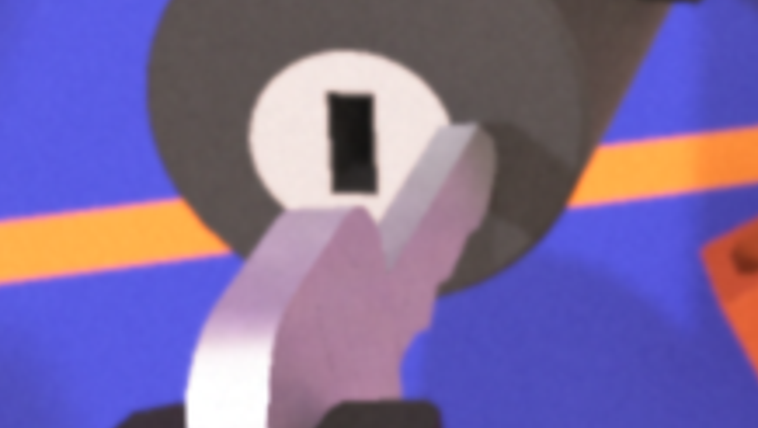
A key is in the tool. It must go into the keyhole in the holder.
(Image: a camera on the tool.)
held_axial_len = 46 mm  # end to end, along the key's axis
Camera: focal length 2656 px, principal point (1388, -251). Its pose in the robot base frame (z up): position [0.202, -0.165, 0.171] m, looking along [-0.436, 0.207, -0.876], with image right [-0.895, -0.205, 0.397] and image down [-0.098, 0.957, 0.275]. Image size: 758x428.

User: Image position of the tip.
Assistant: (475, 153)
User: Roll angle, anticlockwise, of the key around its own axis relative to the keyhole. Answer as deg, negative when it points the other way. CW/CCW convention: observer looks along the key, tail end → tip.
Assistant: 4.1
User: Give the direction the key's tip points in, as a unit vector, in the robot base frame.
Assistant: [-0.31, -0.04, -0.95]
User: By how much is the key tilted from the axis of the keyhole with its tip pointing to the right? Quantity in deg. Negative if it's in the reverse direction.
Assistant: -1.6
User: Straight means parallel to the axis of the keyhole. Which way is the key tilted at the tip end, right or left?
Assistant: Left
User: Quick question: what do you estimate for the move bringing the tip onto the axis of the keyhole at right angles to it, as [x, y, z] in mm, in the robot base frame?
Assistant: [7.2, 0.8, -2.6]
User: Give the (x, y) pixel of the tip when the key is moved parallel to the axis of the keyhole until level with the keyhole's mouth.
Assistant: (476, 152)
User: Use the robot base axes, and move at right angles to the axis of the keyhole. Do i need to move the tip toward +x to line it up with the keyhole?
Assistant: yes
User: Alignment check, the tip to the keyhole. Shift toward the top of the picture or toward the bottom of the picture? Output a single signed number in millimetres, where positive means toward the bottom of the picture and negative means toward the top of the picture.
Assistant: -0.8
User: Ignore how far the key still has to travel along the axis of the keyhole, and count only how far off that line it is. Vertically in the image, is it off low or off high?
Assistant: Low
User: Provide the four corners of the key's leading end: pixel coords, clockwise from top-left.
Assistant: (454, 140), (493, 138), (496, 167), (457, 168)
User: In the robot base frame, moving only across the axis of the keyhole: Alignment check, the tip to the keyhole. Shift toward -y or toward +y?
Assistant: +y
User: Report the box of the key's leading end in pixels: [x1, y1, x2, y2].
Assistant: [454, 138, 496, 168]
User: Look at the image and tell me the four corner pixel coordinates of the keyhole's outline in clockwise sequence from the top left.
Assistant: (325, 90), (374, 92), (379, 195), (331, 194)
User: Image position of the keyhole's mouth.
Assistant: (352, 143)
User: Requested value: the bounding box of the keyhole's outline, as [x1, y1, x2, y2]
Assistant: [325, 90, 379, 195]
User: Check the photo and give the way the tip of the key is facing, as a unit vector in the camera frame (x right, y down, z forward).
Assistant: [-0.09, -0.26, 0.96]
